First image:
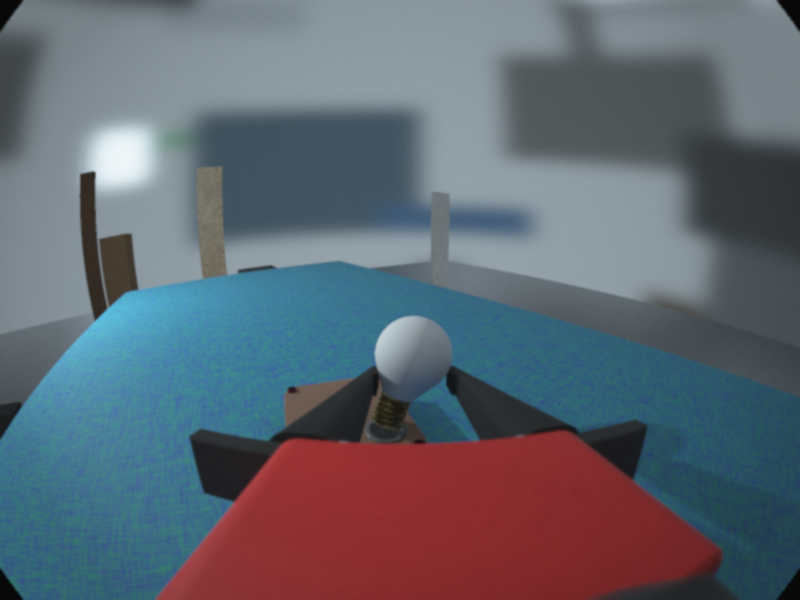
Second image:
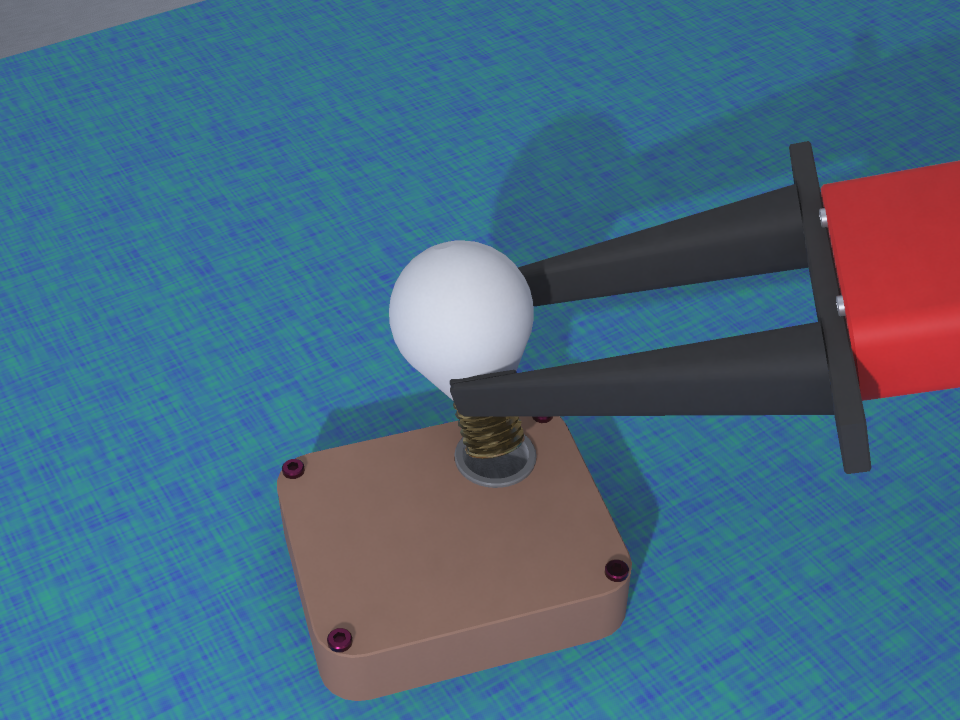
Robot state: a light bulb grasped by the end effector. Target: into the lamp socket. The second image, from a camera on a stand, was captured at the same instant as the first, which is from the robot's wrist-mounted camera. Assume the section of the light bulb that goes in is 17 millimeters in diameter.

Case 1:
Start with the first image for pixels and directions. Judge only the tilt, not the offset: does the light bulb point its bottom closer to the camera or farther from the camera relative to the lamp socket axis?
Closer

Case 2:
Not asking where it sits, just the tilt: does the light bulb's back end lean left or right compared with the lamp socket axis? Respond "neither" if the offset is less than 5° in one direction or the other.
Right

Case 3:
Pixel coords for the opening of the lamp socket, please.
(386, 428)

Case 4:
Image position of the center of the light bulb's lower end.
(385, 422)

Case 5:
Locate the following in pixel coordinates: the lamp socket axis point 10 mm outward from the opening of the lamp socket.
(385, 413)

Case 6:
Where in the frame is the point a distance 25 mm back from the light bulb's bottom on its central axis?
(403, 379)

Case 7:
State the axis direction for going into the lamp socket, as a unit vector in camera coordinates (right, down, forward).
[0.00, 0.96, 0.27]

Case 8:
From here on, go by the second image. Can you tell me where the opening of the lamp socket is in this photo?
(495, 453)

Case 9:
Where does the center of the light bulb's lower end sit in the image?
(495, 445)

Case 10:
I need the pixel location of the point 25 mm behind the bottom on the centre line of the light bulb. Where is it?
(473, 361)

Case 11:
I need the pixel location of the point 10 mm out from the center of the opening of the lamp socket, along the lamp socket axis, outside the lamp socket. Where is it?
(495, 428)

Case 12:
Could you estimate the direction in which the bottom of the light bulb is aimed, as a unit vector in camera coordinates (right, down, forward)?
[0.23, 0.91, 0.35]

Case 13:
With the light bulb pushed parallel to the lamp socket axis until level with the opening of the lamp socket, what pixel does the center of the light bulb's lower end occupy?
(495, 454)

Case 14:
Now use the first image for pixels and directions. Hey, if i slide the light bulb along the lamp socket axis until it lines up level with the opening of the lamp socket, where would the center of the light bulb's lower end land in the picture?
(386, 428)

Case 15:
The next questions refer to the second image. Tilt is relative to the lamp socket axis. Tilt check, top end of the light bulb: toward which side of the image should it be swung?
Right

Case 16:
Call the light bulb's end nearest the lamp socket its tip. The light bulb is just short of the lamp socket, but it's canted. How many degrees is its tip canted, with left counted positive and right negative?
-13.9°

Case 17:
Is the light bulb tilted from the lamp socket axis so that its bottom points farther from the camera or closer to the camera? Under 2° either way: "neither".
Closer

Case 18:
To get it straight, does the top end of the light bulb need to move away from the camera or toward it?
Toward
